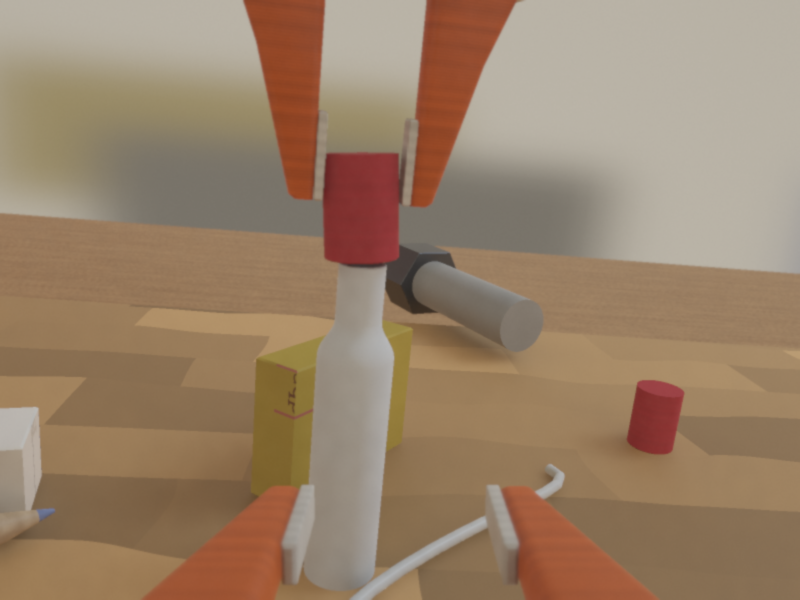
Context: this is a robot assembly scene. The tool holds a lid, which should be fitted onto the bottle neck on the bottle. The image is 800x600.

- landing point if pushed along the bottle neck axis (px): (361, 262)
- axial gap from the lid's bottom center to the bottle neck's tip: 1 mm
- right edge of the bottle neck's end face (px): (386, 264)
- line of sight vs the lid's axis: 80°
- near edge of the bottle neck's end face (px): (362, 268)
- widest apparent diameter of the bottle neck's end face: 48 px
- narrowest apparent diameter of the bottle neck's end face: 10 px
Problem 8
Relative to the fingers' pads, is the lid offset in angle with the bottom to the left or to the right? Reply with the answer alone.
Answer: right
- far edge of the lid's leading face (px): (362, 251)
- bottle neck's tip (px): (362, 263)
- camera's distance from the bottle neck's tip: 16.9 cm
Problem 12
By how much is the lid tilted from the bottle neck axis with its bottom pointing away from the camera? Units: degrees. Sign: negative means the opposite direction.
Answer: -2
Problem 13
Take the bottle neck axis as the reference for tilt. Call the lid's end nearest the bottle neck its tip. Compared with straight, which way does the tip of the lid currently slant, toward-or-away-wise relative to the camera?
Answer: Toward the camera
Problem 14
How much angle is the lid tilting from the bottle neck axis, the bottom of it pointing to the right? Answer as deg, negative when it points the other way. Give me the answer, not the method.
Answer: 5
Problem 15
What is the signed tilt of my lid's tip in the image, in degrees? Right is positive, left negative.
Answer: 5°
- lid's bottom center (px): (361, 257)
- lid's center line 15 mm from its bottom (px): (360, 194)
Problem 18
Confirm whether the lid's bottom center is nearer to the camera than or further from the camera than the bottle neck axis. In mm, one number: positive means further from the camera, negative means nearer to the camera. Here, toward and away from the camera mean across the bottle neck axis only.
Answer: 0
